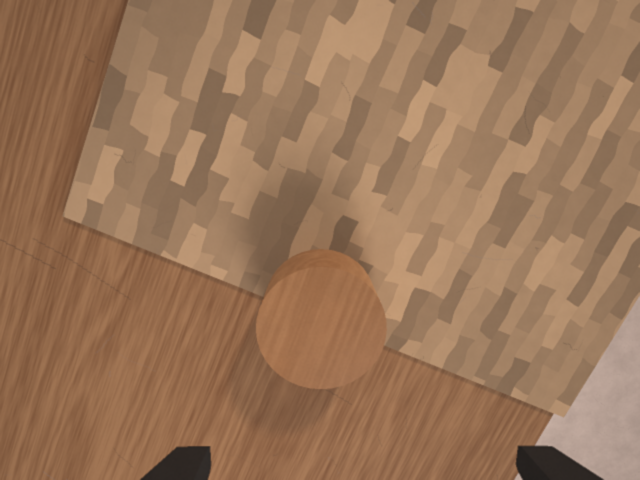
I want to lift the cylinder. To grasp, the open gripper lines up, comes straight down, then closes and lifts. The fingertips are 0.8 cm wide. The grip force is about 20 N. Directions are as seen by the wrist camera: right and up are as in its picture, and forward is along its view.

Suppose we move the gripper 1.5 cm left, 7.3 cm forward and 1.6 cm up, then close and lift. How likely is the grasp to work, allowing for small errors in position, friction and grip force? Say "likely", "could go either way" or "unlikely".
unlikely

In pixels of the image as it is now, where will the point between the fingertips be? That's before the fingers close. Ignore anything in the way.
[315, 333]

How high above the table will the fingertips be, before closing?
4.2 cm

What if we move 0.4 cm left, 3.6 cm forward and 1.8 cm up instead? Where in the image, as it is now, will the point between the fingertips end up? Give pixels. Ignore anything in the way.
[342, 352]

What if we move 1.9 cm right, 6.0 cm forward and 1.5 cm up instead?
[393, 344]
